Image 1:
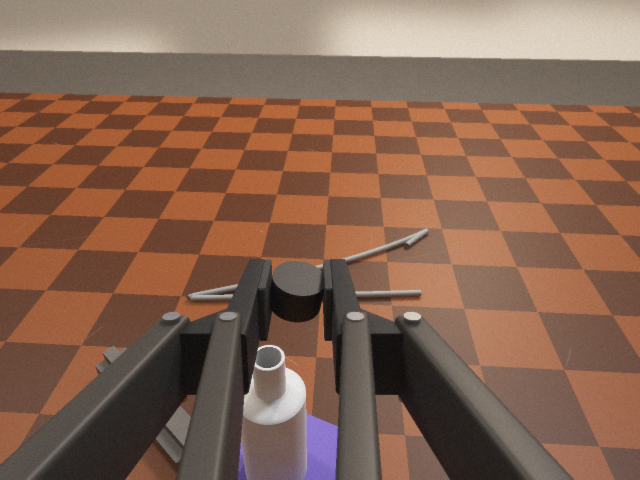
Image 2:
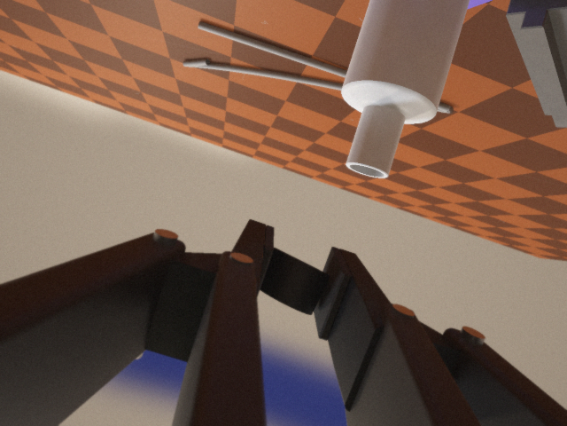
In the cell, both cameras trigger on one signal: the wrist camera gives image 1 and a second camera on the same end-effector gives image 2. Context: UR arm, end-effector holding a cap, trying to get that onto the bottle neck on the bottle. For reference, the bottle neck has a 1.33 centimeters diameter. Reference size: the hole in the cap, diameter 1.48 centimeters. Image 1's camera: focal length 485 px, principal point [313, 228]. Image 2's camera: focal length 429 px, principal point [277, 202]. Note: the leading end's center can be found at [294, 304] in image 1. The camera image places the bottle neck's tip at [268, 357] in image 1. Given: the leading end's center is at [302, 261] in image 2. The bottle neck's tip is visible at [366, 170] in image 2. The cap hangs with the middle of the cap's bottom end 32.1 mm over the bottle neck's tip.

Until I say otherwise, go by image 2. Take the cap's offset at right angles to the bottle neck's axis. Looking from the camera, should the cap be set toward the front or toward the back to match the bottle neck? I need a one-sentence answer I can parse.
It should be set toward the back.

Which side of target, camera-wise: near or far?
Near.

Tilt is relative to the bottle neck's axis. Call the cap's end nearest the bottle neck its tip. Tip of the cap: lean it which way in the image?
Left

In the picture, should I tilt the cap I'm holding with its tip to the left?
Yes

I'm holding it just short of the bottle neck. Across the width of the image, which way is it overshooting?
To the left.

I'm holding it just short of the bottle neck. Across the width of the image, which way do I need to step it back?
To the right.
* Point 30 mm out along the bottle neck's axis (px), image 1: [263, 300]
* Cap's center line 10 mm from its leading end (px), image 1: [298, 282]
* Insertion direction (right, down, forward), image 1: [0.00, 0.83, 0.56]
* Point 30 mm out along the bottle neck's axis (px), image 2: [337, 264]
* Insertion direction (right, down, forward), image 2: [0.31, -0.95, 0.09]
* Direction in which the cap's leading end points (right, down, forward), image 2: [0.45, -0.89, 0.09]
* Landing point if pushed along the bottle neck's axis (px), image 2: [334, 156]
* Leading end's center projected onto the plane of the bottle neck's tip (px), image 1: [296, 365]
